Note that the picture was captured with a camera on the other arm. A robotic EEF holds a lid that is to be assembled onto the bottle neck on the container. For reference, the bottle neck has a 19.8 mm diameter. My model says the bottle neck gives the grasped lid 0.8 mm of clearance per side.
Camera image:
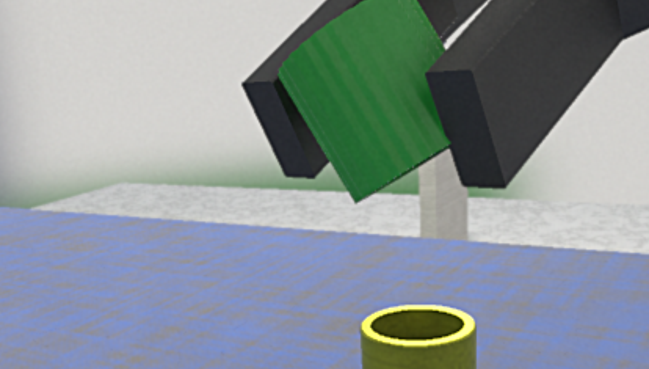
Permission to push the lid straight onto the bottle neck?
No. Swing the lid's tail end 29° right and 11° towards the camera, pivoting on its bottom. Shift the lid 1 mm left and 2 mm towards the camera. Then push it straight on.

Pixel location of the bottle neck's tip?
(417, 324)

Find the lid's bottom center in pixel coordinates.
(420, 163)

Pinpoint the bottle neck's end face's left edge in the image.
(359, 325)

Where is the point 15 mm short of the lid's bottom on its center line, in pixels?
(373, 85)

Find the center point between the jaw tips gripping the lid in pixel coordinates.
(363, 132)

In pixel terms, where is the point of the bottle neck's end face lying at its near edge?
(417, 345)

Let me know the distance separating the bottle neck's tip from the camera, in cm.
14.4 cm

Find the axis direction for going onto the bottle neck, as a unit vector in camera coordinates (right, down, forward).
[0.08, 0.95, 0.31]

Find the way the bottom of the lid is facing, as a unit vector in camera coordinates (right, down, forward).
[0.52, 0.86, 0.01]

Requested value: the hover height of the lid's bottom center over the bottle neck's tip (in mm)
27

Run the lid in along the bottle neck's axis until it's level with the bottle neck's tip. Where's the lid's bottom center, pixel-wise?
(424, 320)

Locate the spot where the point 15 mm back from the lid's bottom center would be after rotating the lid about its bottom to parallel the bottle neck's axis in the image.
(418, 70)
